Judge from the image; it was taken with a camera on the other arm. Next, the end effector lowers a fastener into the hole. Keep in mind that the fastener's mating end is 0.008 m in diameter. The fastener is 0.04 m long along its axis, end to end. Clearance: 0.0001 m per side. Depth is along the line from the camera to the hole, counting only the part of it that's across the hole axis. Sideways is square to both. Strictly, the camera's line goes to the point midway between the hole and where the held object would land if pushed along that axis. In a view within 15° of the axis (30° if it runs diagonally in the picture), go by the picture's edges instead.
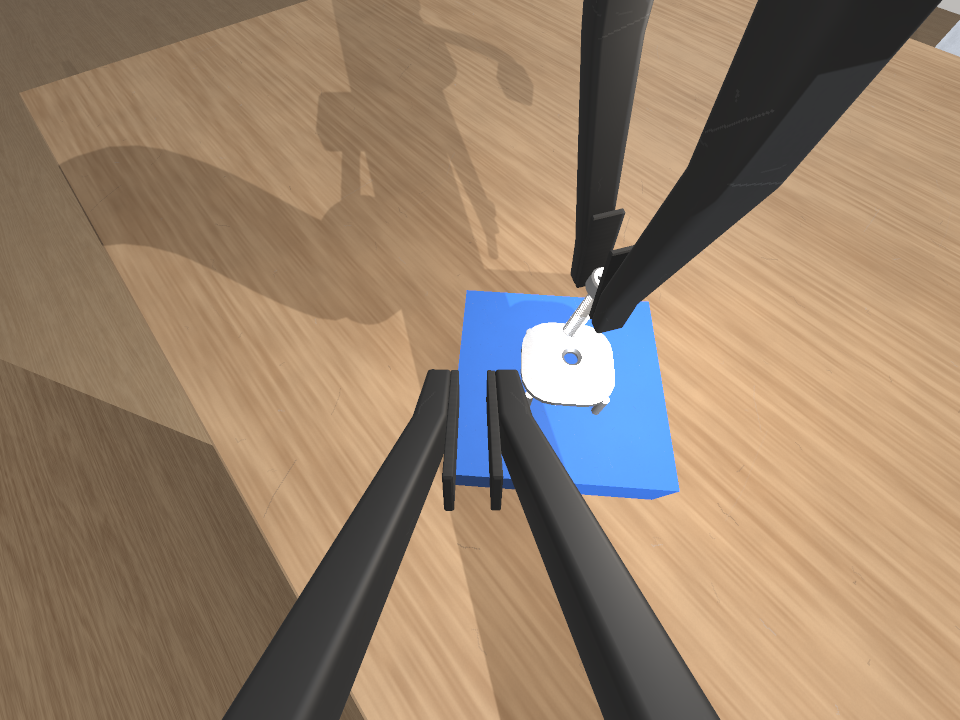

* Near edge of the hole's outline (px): x=569, y=362
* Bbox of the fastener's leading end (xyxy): [562, 324, 577, 337]
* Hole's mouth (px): x=571, y=356
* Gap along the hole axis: 30.7 mm
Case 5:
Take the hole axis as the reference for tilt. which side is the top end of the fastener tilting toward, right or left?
right
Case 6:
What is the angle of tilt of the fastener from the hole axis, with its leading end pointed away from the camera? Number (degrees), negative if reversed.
-7
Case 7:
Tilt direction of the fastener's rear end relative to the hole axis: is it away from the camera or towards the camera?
Away
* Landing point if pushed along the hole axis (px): x=558, y=358
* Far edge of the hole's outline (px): x=574, y=351
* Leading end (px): x=569, y=330
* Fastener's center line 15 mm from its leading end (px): x=583, y=313
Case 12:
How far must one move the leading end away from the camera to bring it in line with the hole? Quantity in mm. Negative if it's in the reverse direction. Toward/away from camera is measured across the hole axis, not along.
4.9
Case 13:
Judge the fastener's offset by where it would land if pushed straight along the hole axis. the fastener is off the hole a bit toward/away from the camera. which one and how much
toward, 4.9 mm
